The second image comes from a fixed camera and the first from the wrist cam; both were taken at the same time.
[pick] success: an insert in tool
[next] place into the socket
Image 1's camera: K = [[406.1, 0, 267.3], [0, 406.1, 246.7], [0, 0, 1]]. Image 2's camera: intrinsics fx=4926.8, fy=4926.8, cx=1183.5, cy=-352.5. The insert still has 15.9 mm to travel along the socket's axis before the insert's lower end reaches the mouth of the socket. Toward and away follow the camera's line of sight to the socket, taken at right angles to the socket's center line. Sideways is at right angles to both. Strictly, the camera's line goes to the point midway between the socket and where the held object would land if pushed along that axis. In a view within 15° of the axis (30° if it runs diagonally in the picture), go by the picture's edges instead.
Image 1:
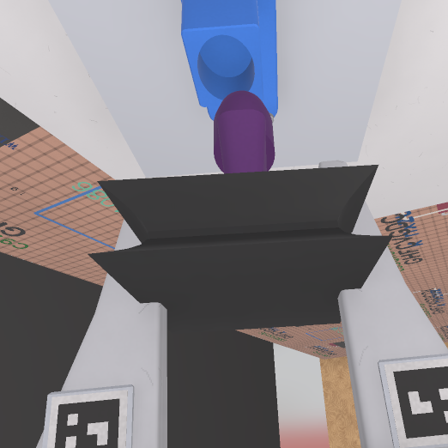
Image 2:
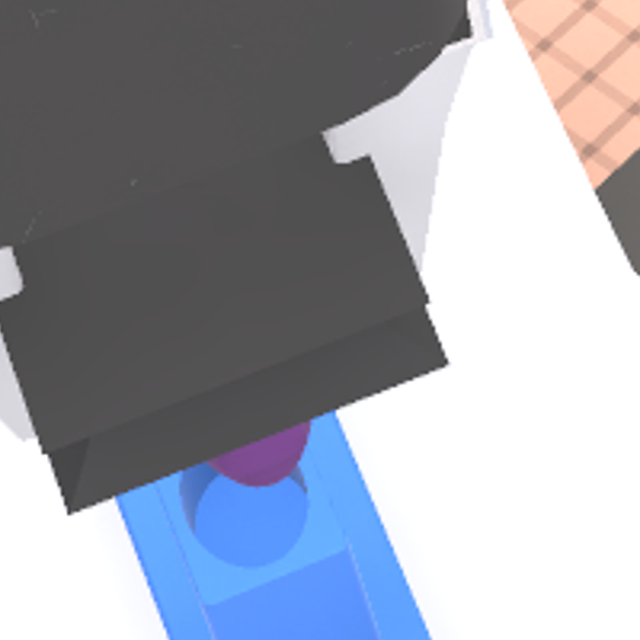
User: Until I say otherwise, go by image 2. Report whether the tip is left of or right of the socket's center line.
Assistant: Right
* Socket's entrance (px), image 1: [226, 71]
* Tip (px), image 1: [243, 117]
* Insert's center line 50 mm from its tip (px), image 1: [250, 291]
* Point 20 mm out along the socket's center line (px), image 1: [228, 126]
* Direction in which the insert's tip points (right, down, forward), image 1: [-0.06, -0.91, 0.41]
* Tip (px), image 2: [253, 426]
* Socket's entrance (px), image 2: [243, 494]
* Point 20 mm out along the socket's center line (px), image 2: [214, 412]
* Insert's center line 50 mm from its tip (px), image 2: [172, 204]
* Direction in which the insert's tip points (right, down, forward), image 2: [0.05, 0.66, 0.75]
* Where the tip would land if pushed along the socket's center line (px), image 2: [276, 492]
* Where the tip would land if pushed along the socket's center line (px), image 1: [240, 74]
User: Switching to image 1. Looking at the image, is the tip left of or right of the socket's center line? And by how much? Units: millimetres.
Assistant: Right, 4.1 mm
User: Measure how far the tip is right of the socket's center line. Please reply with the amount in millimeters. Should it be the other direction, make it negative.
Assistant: 4.1
